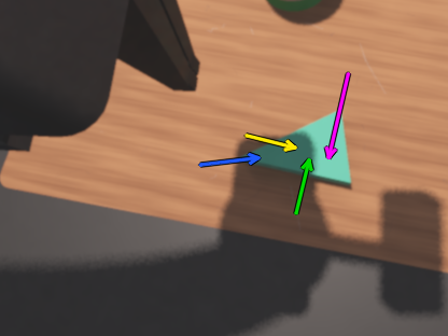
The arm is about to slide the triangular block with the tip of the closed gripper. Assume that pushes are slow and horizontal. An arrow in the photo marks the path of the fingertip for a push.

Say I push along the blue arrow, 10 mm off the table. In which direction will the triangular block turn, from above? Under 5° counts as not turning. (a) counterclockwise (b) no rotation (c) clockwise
b
